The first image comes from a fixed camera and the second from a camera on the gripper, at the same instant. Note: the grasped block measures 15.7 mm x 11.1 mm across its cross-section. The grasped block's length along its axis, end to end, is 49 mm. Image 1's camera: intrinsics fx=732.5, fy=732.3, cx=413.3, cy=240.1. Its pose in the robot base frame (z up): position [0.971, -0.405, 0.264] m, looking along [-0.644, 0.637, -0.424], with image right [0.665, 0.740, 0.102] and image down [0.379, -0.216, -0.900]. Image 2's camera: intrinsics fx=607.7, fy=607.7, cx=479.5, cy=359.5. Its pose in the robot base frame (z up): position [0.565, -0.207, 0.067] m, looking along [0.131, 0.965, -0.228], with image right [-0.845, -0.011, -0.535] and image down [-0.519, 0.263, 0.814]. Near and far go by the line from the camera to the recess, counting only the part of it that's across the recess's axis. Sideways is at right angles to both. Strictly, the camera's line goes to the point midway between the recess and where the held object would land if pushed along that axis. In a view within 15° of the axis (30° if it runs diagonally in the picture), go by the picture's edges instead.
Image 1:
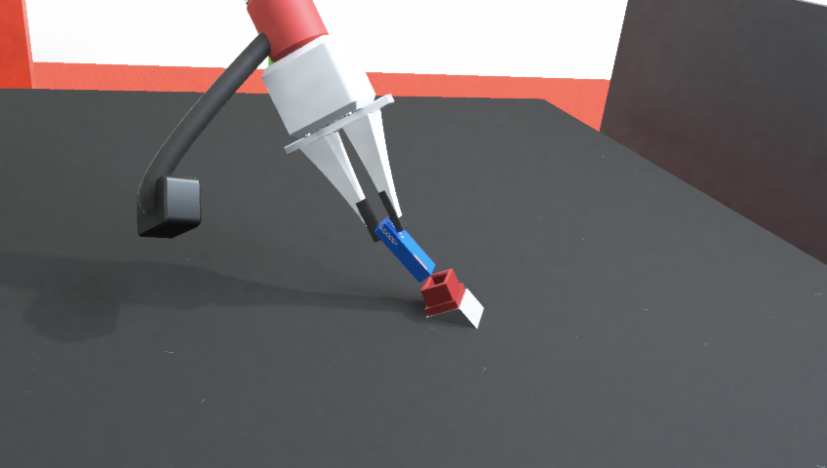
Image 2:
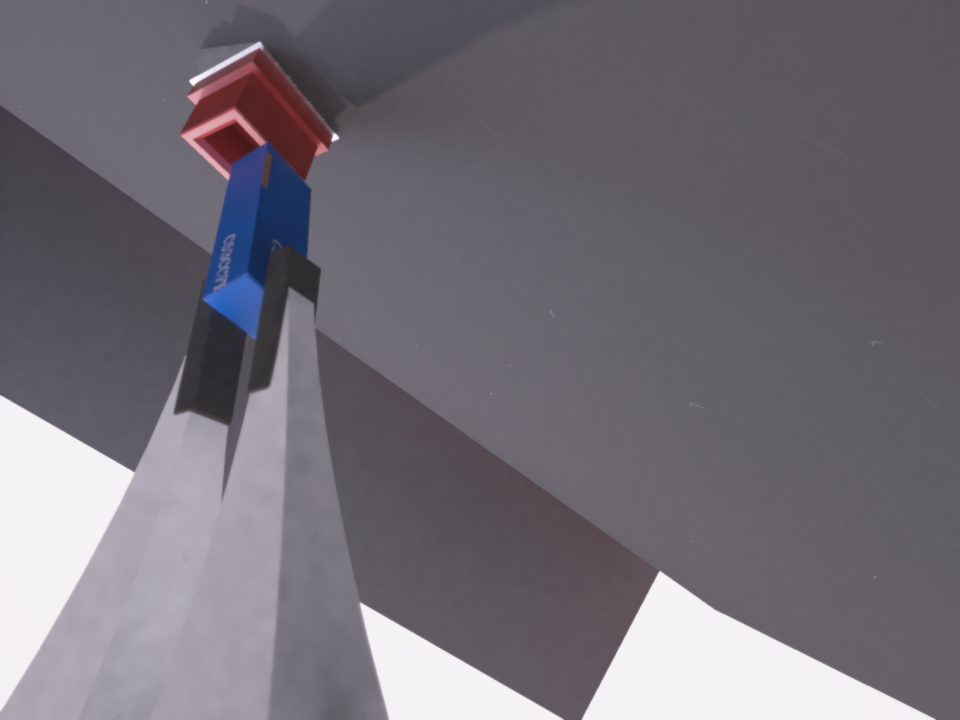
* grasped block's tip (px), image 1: (427, 274)
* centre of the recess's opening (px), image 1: (436, 279)
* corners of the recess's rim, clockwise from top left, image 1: (431, 276), (446, 271), (441, 282), (426, 286)
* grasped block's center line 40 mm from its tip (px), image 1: (390, 232)
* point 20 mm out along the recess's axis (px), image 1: (425, 254)
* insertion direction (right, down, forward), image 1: [0.39, 0.88, 0.28]
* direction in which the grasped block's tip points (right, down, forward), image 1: [0.65, 0.74, 0.18]
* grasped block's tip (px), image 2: (272, 176)
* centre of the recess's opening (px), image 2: (243, 159)
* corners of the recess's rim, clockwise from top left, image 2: (200, 141), (235, 124), (284, 176), (251, 190)
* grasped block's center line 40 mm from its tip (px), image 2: (258, 281)
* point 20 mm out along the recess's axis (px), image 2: (216, 216)
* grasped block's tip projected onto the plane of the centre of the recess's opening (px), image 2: (277, 166)
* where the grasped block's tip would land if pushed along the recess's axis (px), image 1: (429, 278)

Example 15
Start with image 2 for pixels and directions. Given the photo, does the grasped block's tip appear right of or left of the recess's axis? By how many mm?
right, 7.7 mm

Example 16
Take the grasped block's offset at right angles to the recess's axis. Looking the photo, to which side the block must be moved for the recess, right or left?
Left

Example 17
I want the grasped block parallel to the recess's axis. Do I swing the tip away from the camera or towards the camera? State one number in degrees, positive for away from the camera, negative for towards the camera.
-16.3

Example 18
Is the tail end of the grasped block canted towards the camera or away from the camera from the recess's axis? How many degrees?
towards, 16.3°
